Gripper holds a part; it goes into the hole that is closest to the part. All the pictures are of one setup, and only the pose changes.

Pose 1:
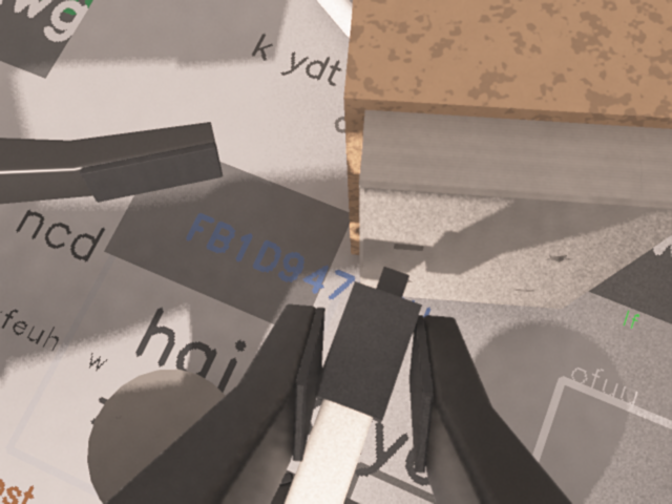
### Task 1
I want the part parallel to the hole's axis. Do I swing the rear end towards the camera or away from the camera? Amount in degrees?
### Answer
away, 1 degree

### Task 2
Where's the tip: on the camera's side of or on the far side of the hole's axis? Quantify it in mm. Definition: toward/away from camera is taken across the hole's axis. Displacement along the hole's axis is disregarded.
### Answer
camera's side, 4.2 mm

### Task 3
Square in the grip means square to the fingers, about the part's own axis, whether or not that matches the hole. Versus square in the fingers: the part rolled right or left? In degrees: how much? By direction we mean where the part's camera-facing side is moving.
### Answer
0 degrees

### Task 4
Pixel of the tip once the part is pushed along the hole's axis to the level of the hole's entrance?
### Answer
x=398, y=239

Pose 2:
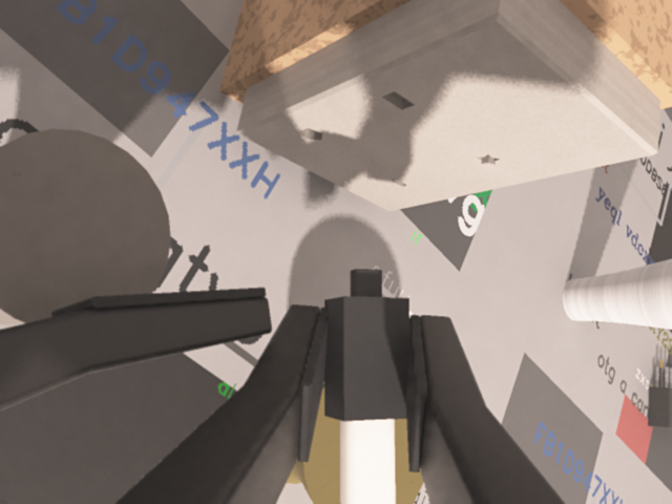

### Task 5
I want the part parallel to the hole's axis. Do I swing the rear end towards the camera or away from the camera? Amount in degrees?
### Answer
towards, 9 degrees

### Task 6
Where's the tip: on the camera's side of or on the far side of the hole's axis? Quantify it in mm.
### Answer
far side, 1.2 mm

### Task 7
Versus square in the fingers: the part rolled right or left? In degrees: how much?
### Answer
right, 24 degrees

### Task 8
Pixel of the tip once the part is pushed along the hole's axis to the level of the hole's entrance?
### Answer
x=395, y=104

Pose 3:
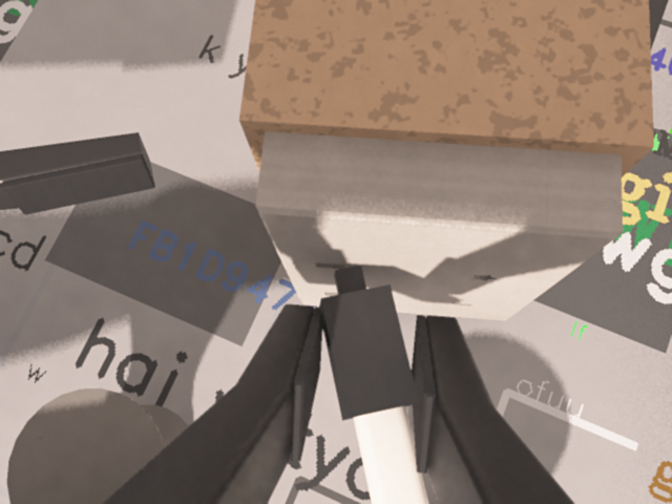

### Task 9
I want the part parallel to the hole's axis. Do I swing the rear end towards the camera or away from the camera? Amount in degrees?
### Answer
away, 1 degree

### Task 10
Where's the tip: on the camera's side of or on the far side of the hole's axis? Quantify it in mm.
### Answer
camera's side, 2.0 mm

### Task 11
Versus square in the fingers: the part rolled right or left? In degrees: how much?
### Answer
right, 6 degrees

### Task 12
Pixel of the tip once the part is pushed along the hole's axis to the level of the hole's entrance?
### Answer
x=347, y=264

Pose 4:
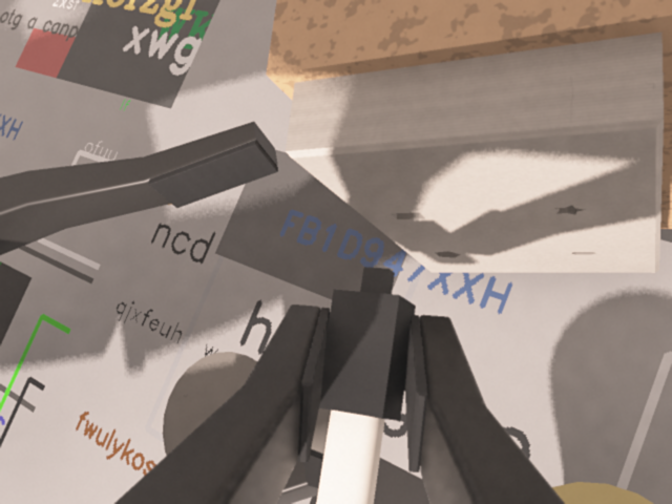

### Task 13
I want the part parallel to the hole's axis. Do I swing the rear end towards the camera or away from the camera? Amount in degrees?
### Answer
towards, 1 degree

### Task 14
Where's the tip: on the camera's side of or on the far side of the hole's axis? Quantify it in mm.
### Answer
camera's side, 0.3 mm

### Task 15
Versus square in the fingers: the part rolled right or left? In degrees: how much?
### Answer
left, 22 degrees

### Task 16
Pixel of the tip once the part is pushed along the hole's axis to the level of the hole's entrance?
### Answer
x=384, y=213
